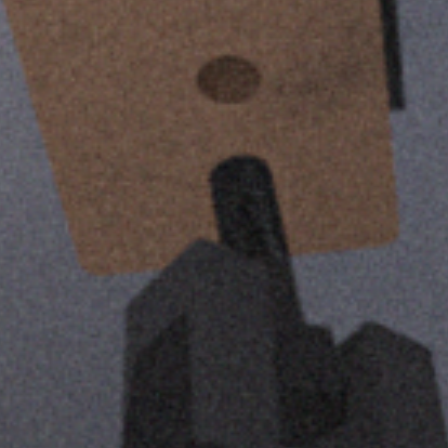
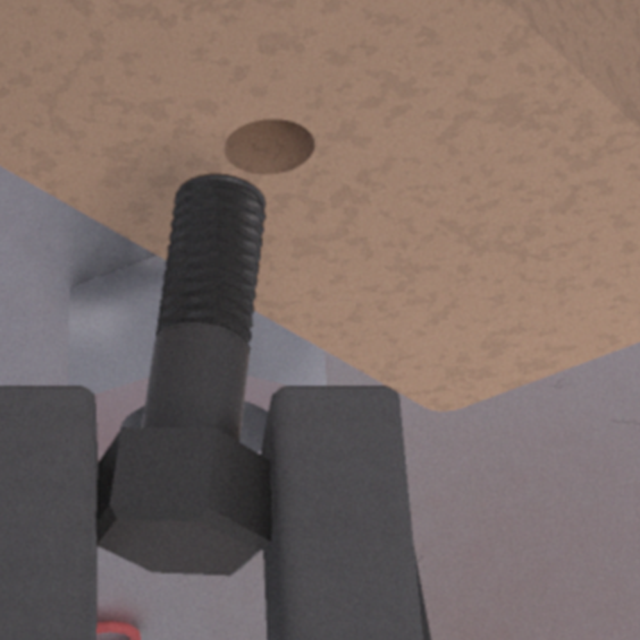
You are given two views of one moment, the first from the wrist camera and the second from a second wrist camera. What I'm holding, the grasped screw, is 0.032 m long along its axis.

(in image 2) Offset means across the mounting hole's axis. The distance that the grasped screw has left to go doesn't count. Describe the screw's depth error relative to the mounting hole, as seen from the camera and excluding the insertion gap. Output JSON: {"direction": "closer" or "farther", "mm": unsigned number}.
{"direction": "closer", "mm": 5.5}

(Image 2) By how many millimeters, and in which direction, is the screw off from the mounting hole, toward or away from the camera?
5.5 mm toward the camera

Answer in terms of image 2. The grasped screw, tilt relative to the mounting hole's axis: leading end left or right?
Right

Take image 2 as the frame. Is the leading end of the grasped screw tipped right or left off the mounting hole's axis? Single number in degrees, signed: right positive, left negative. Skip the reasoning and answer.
7.8

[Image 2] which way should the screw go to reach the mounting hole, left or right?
right

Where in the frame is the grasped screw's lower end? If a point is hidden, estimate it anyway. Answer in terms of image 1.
[239, 174]

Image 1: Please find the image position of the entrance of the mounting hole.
[228, 80]

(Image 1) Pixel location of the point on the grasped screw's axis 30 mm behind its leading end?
[286, 404]

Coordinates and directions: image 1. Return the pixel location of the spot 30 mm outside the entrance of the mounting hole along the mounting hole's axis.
[239, 277]

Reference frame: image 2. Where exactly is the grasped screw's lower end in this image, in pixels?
[221, 198]

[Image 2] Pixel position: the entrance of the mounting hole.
[269, 147]

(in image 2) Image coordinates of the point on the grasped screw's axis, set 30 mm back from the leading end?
[178, 527]

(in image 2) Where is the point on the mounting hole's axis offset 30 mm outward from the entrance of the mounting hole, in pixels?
[285, 447]

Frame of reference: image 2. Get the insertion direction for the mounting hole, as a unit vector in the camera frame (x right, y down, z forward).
[0.00, -0.89, 0.46]

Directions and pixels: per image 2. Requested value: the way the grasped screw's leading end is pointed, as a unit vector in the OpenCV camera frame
[0.14, -0.89, 0.44]

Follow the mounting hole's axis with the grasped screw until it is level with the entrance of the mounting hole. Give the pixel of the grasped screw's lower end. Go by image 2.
[218, 112]

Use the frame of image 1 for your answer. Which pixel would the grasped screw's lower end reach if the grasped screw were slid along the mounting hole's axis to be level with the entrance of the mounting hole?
[236, 120]

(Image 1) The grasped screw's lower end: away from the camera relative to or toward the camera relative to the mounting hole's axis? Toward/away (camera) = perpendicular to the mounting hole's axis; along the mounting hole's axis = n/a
Away

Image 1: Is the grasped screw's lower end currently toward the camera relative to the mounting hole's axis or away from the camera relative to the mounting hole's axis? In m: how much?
Away, 0.0070 m
